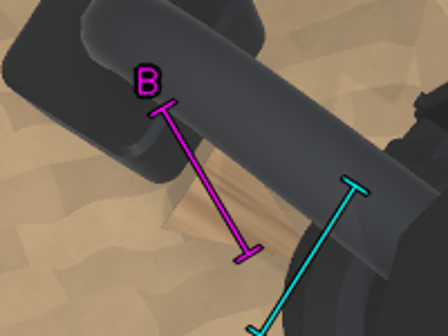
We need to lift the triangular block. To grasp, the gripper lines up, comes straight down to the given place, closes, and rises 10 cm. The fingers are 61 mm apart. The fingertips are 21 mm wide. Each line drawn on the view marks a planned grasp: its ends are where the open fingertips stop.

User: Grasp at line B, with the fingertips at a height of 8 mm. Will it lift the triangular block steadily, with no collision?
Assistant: No.
